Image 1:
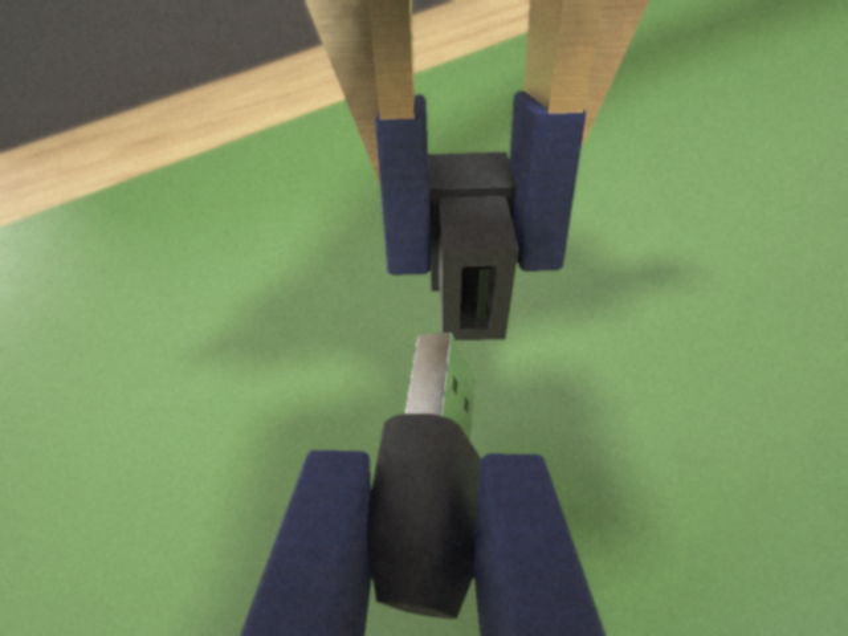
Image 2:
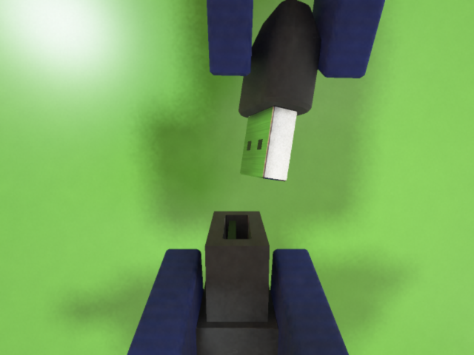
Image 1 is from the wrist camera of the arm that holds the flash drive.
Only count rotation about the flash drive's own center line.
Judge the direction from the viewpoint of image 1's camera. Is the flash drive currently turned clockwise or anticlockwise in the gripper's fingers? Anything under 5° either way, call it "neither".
Anticlockwise
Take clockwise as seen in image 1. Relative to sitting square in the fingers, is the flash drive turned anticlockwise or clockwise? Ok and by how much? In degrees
20° anticlockwise
